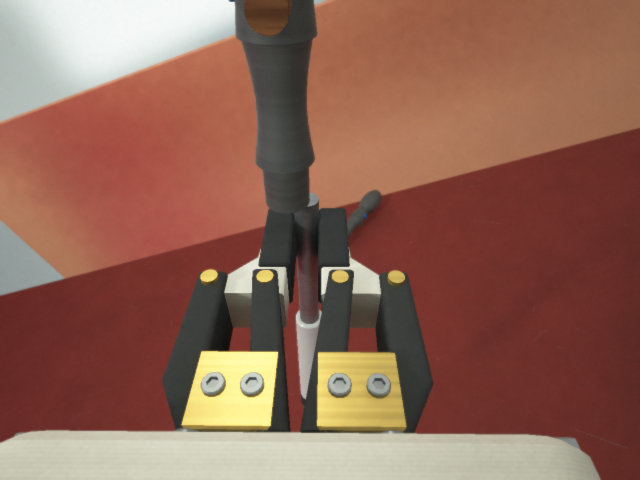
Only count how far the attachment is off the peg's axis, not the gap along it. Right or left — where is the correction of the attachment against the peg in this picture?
Right
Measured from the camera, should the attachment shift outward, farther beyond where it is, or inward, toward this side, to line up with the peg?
Outward
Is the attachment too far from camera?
No
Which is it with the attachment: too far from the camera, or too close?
Too close to the camera, 3.8 mm.
